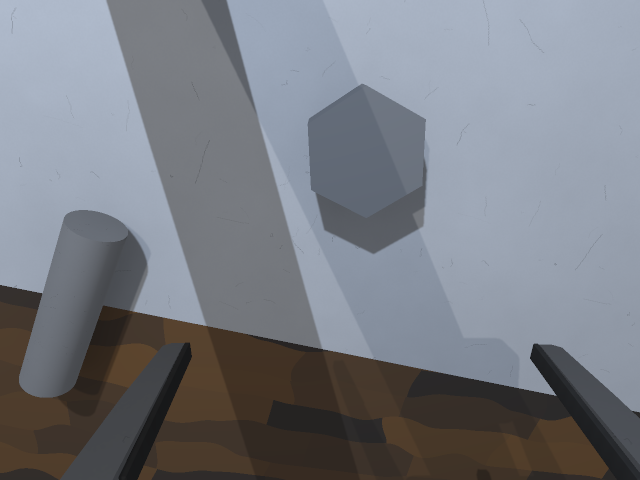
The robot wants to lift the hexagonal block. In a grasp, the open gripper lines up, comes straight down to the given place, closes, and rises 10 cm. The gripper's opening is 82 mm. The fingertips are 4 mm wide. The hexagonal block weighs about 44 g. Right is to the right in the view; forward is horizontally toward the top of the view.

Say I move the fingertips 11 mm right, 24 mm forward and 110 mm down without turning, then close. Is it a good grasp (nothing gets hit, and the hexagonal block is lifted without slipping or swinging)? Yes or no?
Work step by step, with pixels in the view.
Open fingertips: (277, 158) and (454, 159)
Their height above the table: 14 mm
Way in: clear.
The fingers overlap it by 8 mm from their tips.
Width at the pads: 50 mm
Once gripped, the pads press on it head-on.
Weight: about 44 g
Center of mass: (364, 151), 3 mm horizontally from the middle of where it's gripped
The pads can hold that.
Answer: Yes
